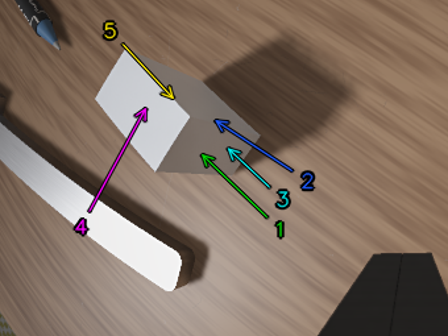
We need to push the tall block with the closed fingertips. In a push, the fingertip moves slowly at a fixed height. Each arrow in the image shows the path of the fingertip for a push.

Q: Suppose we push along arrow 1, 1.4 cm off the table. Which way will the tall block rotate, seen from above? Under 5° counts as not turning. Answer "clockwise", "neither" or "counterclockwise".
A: clockwise
